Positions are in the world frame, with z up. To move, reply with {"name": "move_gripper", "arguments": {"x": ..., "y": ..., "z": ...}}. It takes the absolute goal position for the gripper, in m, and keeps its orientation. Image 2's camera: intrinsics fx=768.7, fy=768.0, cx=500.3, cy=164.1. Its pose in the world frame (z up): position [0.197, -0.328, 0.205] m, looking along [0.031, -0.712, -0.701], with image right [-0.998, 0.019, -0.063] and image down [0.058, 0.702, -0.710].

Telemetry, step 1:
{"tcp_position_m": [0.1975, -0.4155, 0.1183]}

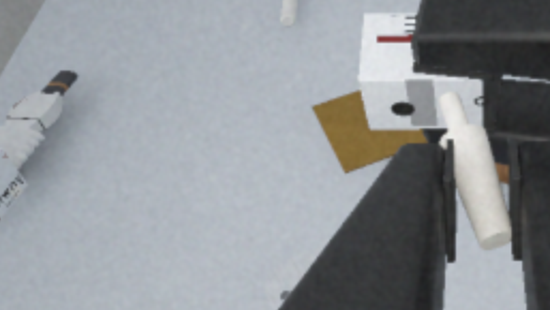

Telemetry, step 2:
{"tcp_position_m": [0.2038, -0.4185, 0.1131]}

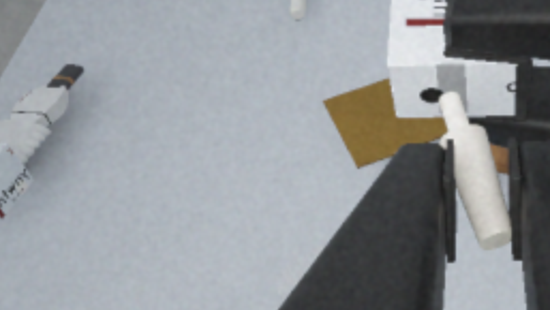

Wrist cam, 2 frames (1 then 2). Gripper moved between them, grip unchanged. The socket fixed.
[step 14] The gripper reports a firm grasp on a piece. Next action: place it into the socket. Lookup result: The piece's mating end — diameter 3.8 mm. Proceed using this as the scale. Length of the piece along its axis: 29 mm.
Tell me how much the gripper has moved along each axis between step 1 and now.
[0.0063, -0.0030, -0.0052]
